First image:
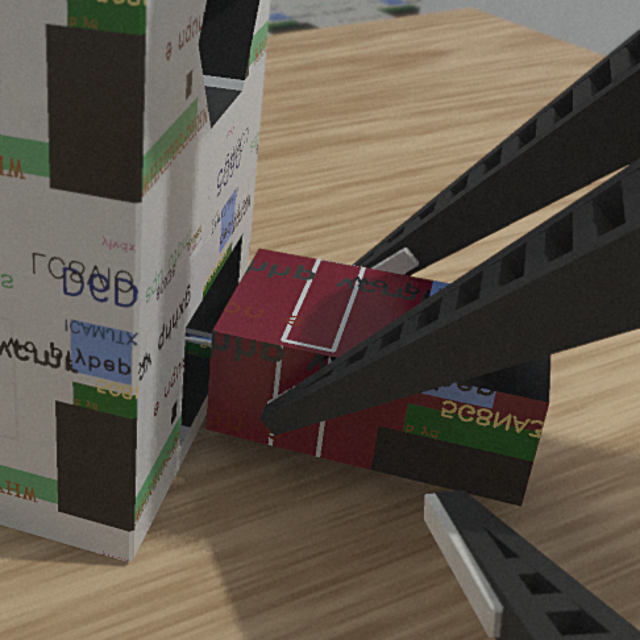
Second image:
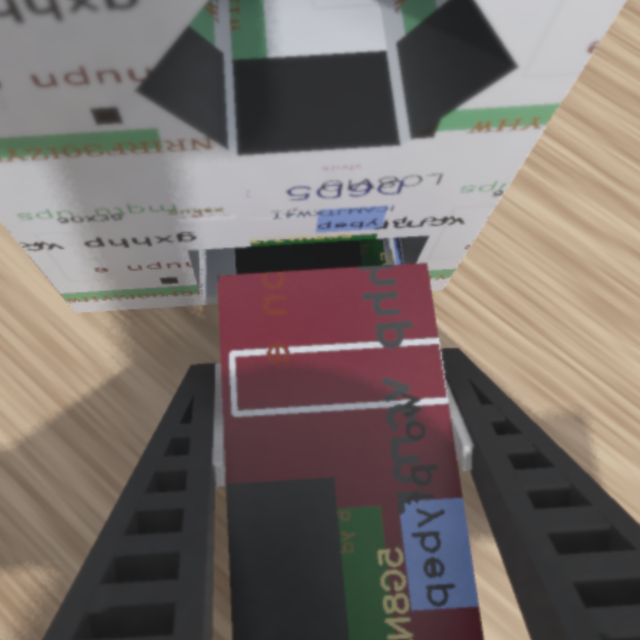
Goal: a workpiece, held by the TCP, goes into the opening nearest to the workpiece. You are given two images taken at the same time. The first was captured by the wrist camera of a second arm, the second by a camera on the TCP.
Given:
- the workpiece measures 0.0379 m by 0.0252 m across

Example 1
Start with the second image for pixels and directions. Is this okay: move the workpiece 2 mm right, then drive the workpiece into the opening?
No. That move goes the wrong way. Move the workpiece 2 mm left. Then guide it straight in.
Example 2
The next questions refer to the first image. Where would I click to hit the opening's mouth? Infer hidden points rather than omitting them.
(212, 336)
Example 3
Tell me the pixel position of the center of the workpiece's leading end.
(233, 335)
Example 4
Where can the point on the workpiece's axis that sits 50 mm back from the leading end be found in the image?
(465, 384)
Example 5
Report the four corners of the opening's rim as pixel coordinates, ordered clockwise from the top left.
(242, 232), (234, 343), (179, 448), (185, 327)
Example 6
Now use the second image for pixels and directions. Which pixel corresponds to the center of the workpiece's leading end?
(318, 288)
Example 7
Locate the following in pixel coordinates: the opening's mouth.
(305, 268)
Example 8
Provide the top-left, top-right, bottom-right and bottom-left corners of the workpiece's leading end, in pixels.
(216, 275), (427, 262), (407, 300), (224, 311)
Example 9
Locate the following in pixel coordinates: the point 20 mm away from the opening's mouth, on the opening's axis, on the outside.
(315, 372)
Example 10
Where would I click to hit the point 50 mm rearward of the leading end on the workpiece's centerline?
(345, 576)
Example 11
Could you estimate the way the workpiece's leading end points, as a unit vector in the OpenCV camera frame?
[-0.06, -0.90, 0.42]
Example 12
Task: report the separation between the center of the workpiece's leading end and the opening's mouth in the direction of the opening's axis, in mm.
4 mm
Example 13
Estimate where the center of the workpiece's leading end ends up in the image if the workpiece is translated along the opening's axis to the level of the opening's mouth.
(317, 268)
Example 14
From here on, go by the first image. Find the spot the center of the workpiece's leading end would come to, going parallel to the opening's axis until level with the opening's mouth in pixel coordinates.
(215, 331)
